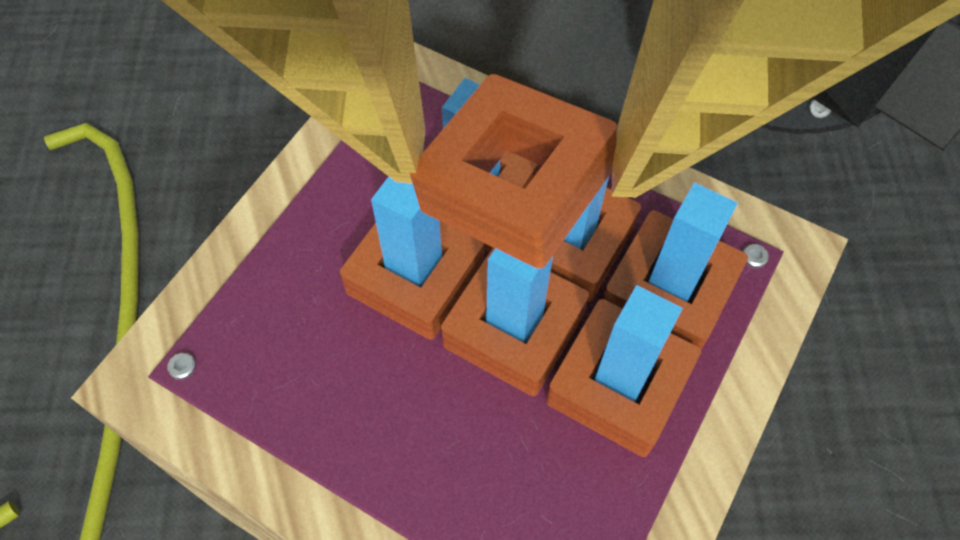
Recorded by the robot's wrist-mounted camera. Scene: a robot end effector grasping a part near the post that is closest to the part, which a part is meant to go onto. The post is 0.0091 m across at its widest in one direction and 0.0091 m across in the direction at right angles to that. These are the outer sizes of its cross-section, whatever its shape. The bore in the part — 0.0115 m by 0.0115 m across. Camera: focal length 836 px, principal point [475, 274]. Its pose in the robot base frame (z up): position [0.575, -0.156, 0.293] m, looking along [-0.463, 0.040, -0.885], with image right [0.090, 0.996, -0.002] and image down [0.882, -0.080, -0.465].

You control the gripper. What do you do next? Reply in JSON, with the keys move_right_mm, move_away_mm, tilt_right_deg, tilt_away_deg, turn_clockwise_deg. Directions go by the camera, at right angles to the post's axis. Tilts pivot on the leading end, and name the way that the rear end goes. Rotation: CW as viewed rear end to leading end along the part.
{"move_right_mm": 1.6, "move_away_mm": 0.2, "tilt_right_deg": 7, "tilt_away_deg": -3, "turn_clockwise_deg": -3}
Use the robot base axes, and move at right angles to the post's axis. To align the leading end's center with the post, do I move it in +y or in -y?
+y
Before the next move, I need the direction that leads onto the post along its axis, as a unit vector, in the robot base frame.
[0.00, 0.00, -1.00]
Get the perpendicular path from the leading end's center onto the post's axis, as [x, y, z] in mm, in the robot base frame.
[0.1, 1.6, 0.0]
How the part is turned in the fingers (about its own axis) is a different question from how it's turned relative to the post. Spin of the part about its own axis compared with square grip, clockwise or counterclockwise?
clockwise
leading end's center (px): [517, 187]
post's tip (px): [521, 251]
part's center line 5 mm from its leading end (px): [515, 168]
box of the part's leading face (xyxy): [417, 113, 618, 272]
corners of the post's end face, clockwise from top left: [512, 223], [554, 244], [531, 281], [487, 259]
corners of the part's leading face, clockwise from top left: [496, 113], [618, 164], [541, 272], [417, 210]
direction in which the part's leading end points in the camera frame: [0.12, 0.52, 0.85]
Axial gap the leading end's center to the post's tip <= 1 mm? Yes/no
no
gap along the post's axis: 21 mm
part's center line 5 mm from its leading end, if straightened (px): [519, 169]
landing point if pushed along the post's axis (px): [512, 252]
